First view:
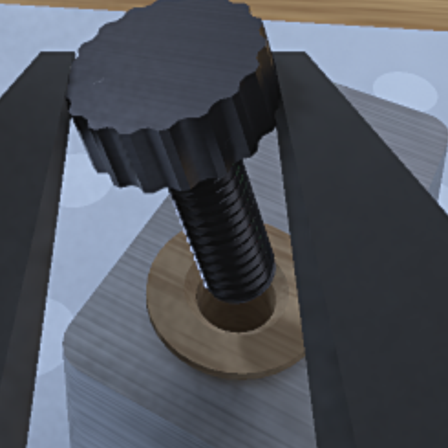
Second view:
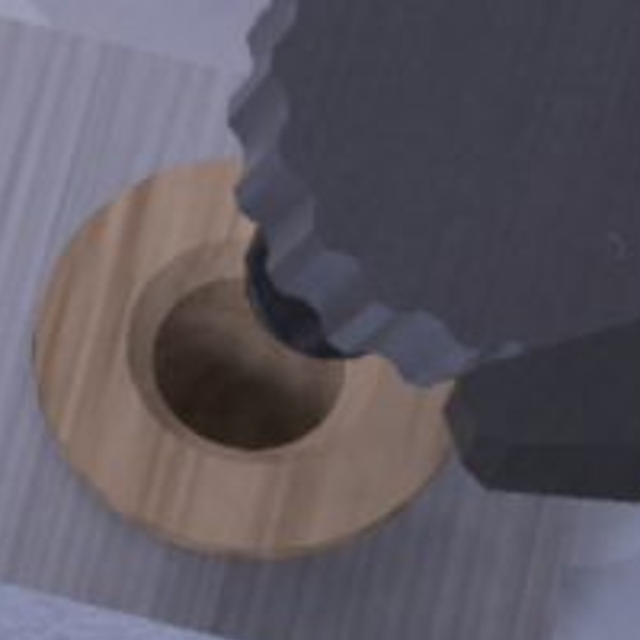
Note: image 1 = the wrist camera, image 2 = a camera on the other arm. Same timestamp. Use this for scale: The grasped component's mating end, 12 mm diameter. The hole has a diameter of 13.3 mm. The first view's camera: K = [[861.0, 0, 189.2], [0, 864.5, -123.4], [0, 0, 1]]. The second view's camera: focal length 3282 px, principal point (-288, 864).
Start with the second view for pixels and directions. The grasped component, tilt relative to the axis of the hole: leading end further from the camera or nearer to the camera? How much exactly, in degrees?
further, 13°
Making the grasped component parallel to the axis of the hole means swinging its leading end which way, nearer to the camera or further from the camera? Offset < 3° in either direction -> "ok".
nearer
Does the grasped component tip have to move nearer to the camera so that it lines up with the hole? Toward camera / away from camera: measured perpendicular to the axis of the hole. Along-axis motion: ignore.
yes
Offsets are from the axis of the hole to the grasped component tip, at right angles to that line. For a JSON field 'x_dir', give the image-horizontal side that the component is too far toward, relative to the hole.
right
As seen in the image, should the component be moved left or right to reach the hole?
Left
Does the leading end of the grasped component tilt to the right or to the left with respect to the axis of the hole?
left
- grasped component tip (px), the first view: (240, 272)
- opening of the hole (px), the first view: (236, 288)
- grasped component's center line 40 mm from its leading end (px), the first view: (169, 73)
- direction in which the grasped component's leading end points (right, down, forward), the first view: [0.27, 0.87, 0.42]
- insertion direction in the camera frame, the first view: [-0.01, 0.91, 0.42]
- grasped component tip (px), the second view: (330, 274)
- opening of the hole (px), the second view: (253, 349)
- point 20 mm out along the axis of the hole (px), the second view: (300, 200)
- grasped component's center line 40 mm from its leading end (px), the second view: (520, 105)
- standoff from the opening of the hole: 8.4 mm
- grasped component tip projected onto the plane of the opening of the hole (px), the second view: (309, 334)
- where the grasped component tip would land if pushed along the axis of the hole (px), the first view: (238, 309)
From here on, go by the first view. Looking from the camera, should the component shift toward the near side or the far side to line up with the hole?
Far side
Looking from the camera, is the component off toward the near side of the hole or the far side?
Near side
